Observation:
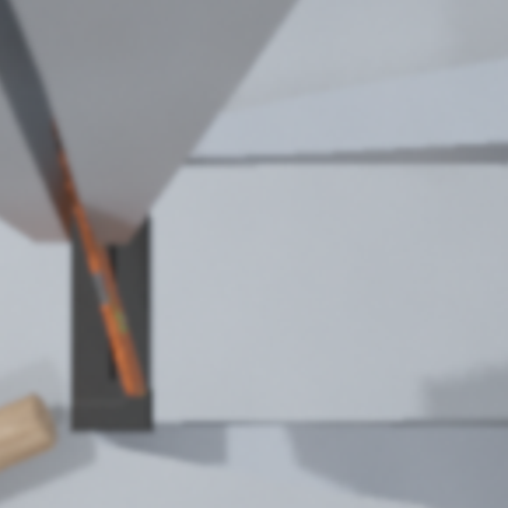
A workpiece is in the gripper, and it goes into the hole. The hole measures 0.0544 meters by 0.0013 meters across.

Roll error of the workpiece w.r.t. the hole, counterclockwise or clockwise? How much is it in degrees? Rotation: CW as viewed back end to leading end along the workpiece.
Counterclockwise, 16°
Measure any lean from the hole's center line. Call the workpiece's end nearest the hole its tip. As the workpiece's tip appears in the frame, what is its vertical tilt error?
Tip tilted down
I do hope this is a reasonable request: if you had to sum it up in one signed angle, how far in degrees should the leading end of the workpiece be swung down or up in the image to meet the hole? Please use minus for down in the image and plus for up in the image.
+3°
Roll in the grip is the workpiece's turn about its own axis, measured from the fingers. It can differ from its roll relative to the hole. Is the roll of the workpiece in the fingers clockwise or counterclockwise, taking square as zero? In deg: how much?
Counterclockwise, 16°
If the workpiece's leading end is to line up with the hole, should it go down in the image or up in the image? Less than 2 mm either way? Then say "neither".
Up
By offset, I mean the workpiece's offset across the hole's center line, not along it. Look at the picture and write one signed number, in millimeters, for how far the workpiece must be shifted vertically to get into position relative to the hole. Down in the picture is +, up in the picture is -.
-3.6 mm
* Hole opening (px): [113, 267]
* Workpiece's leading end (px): [110, 275]
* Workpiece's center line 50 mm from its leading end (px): [92, 233]
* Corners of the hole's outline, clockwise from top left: [110, 162], [115, 162], [116, 375], [110, 375]
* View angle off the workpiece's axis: 9°
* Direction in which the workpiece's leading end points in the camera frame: [0.02, 0.20, 0.98]
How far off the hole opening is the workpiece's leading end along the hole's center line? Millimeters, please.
Can't tell exactly from nearly end-on: roughly 6 to 28 mm. A side view would help.
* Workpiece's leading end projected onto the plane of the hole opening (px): [113, 282]
